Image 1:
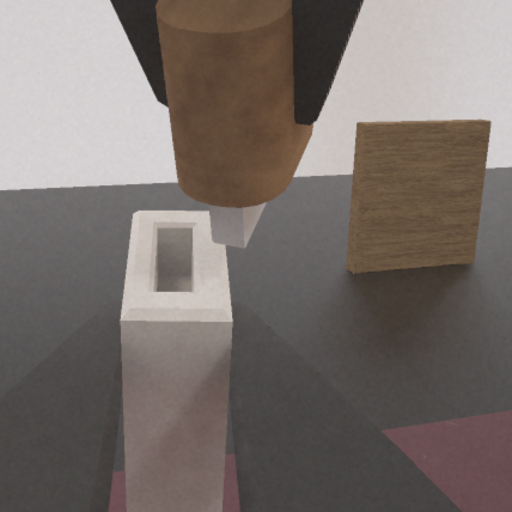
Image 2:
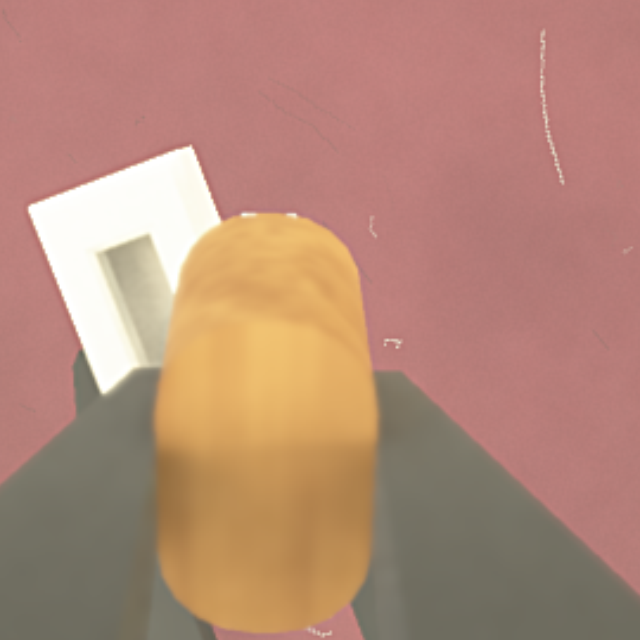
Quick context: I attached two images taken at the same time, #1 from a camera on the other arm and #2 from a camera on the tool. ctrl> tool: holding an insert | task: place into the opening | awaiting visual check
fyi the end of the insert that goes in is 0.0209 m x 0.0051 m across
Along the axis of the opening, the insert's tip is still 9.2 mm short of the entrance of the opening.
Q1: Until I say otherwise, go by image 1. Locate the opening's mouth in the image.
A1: [174, 254]
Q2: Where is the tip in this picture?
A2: [249, 205]
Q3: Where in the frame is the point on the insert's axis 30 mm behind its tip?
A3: [240, 29]
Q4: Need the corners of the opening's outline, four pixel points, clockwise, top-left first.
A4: [157, 223], [192, 224], [194, 289], [153, 289]
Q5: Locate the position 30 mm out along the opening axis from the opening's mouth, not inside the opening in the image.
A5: [176, 74]
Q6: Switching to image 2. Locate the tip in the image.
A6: [267, 312]
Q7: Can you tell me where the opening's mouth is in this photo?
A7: [160, 341]
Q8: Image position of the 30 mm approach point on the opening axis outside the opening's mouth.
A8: [142, 387]
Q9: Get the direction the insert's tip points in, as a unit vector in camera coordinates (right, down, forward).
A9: [-0.01, -0.42, 0.91]
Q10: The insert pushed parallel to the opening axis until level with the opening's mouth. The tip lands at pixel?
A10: [266, 302]
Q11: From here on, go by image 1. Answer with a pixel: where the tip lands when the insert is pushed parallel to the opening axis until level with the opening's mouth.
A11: [246, 255]
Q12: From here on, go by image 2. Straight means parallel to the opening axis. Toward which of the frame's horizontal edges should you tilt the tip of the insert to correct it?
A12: Toward the bottom edge
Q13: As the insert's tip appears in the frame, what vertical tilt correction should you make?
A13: Tip tilted down
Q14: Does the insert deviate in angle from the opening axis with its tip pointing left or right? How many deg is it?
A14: right, 1°
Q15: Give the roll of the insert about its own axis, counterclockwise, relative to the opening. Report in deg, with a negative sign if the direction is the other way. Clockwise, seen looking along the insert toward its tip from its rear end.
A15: -21
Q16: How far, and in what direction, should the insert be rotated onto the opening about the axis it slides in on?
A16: 21 degrees counterclockwise
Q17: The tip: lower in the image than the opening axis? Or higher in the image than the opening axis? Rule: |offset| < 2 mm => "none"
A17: higher
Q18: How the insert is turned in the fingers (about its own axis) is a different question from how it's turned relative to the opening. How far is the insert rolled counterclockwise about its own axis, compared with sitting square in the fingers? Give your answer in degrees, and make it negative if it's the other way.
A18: 0
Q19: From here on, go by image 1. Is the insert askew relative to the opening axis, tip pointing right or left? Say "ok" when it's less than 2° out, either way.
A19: right
